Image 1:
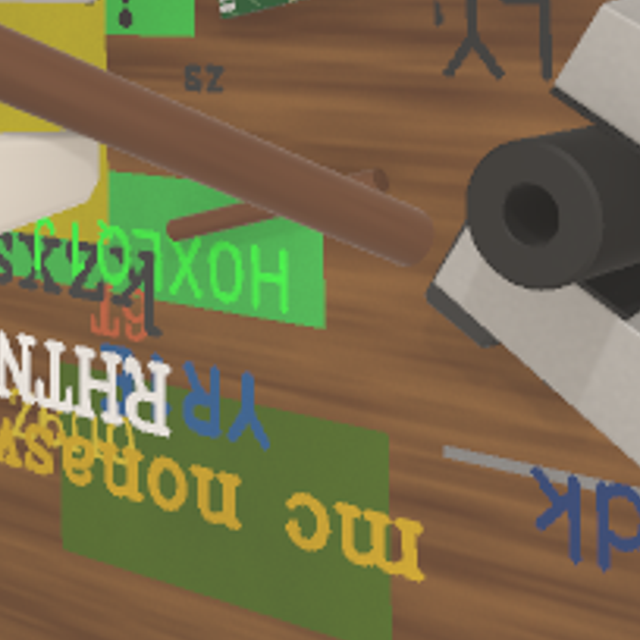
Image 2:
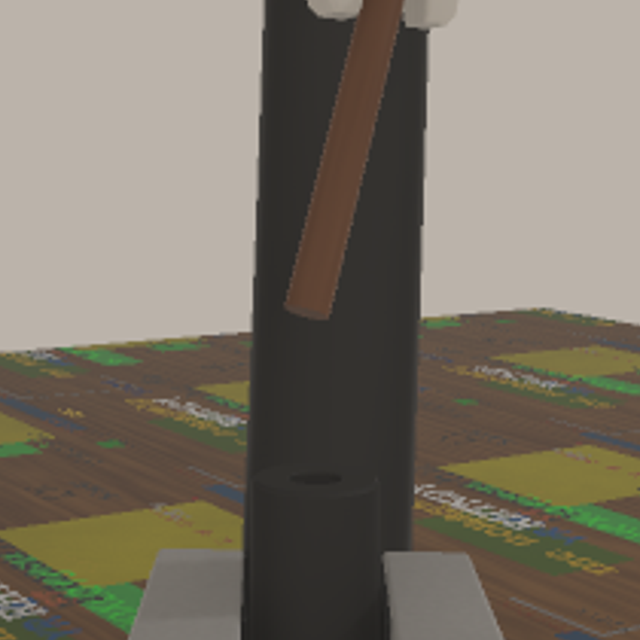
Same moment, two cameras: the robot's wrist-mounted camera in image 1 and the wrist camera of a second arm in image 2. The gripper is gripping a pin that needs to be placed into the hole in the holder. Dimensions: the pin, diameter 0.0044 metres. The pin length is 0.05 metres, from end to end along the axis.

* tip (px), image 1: (409, 237)
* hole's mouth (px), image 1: (529, 215)
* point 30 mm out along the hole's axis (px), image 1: (311, 271)
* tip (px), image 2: (306, 312)
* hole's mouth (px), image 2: (315, 477)
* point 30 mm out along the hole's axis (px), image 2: (316, 156)
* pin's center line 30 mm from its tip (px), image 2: (375, 28)
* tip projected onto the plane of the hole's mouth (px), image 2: (305, 473)
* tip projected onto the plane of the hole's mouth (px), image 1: (510, 212)

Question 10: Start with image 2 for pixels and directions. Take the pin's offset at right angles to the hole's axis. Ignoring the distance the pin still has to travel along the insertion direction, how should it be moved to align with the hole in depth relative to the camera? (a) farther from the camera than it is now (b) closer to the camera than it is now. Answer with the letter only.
b

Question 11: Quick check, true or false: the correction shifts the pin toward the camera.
True

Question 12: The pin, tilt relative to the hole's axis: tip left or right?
left

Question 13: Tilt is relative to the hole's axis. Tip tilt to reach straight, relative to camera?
19.3° away from the camera.

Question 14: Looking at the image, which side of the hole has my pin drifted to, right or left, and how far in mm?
Left, 0.9 mm

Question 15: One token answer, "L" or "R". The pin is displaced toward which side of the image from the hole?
L

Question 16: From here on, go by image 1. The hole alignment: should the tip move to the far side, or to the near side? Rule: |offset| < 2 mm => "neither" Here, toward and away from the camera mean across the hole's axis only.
neither

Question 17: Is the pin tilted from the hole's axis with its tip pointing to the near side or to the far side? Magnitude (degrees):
near side, 0.6°
